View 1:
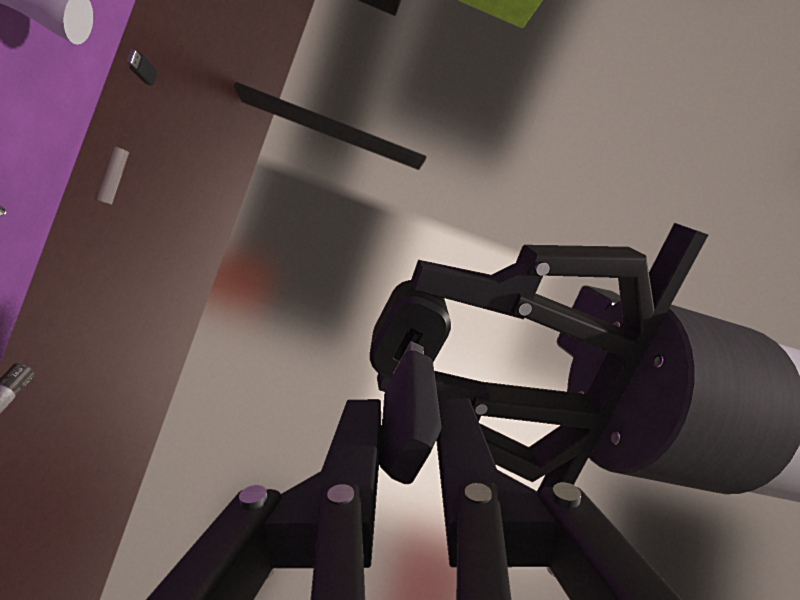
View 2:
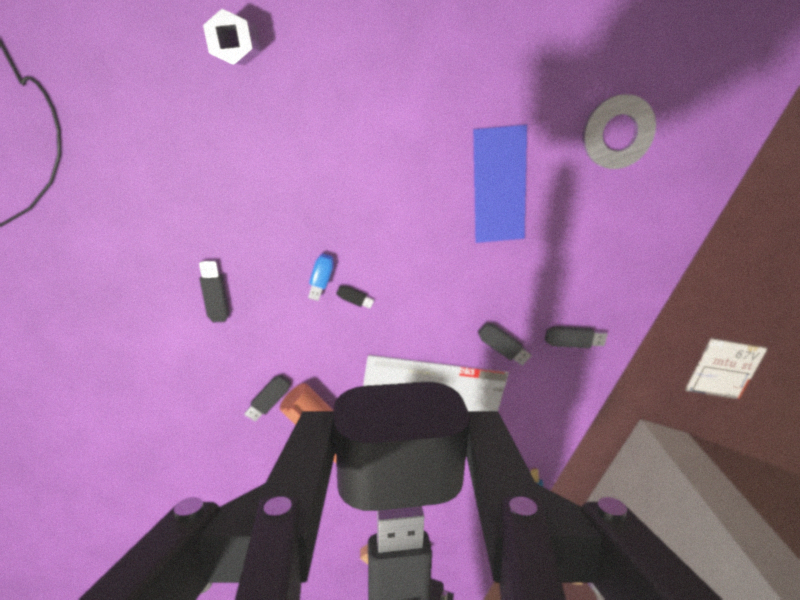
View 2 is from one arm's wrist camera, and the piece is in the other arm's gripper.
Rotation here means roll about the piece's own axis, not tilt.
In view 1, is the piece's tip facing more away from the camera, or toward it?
away
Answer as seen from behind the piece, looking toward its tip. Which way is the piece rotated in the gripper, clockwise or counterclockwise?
clockwise
